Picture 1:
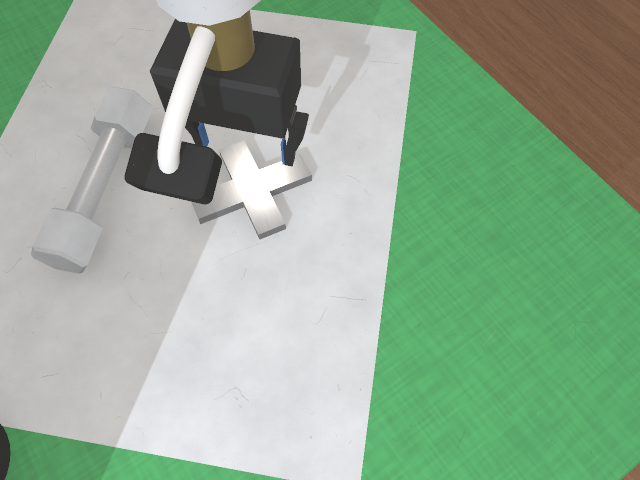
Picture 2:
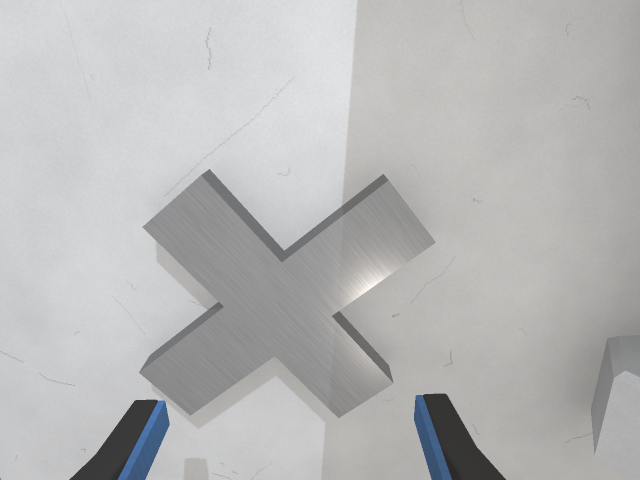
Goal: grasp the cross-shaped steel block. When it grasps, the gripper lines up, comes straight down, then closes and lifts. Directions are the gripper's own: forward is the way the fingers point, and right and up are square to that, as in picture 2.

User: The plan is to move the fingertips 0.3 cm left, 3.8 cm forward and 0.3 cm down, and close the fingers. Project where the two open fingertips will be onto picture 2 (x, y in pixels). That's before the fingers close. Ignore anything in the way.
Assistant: (196, 345) and (384, 341)

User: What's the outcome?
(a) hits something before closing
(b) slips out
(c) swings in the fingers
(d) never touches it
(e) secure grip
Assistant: a
